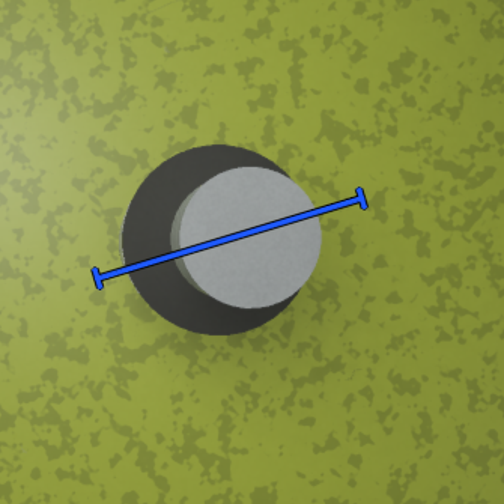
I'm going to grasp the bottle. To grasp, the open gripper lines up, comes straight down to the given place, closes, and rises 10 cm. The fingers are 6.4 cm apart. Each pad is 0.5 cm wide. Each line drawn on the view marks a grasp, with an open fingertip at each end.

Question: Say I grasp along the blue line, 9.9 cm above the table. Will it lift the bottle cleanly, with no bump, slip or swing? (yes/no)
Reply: yes
